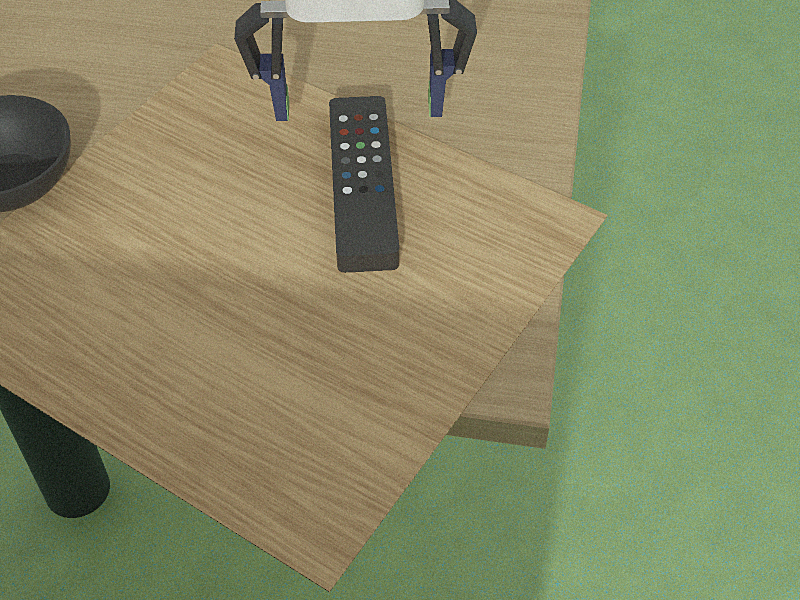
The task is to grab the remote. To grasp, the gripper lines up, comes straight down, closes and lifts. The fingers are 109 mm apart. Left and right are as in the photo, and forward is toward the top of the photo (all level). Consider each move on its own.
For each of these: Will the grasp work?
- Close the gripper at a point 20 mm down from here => Yes.
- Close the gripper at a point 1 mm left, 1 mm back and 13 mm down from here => Yes.
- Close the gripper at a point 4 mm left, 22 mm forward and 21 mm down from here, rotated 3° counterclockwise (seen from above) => Yes.
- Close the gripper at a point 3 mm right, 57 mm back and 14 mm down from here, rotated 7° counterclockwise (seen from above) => Yes.
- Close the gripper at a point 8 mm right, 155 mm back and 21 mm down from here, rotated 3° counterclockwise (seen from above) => No.
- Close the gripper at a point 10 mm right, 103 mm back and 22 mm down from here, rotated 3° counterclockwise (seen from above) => Yes.
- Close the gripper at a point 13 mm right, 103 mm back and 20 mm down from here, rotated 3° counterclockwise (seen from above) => Yes.
